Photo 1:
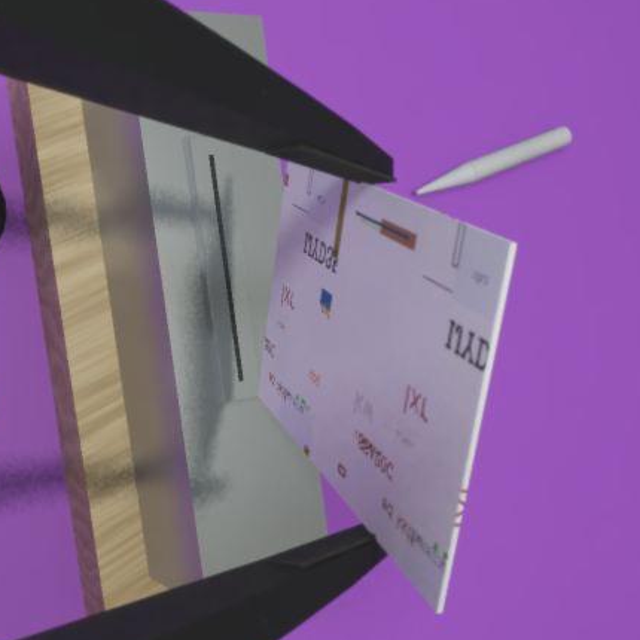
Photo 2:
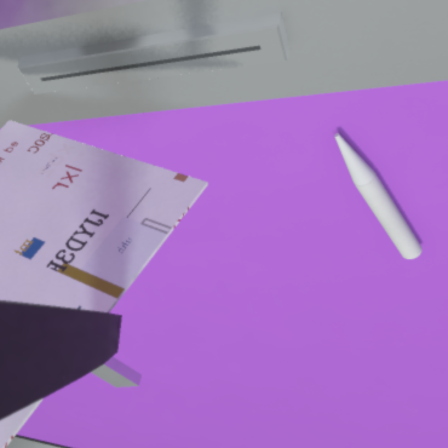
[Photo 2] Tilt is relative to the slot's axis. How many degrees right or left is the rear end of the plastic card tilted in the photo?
20° left.
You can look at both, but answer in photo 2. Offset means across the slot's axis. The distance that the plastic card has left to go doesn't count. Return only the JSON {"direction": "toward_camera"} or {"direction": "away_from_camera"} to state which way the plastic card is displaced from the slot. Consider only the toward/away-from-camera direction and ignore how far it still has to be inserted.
{"direction": "away_from_camera"}
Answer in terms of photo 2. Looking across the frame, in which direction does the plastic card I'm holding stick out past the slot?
To the left.
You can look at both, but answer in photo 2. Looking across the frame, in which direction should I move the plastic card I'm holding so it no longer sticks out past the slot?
To the right.
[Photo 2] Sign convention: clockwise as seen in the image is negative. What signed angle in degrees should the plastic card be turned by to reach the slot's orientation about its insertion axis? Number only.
8
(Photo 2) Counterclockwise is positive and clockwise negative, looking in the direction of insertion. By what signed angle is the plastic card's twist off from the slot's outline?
-8°
